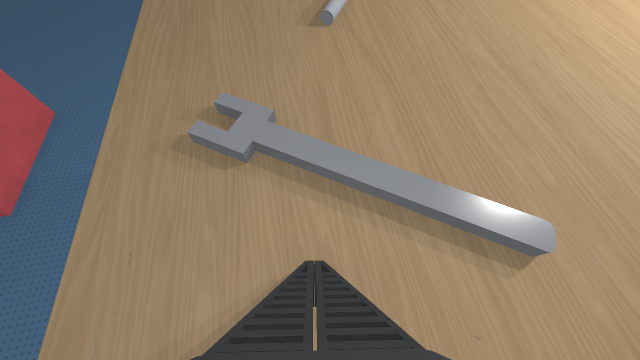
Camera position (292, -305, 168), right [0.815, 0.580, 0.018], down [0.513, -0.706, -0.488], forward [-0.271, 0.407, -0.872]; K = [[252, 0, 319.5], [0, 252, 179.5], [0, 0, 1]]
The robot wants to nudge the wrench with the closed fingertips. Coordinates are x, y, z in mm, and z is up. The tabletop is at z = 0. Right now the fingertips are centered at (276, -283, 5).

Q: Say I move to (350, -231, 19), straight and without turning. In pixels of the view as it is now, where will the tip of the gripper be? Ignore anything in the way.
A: (473, 268)

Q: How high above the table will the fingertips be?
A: 19 mm

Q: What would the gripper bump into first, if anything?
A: Nothing
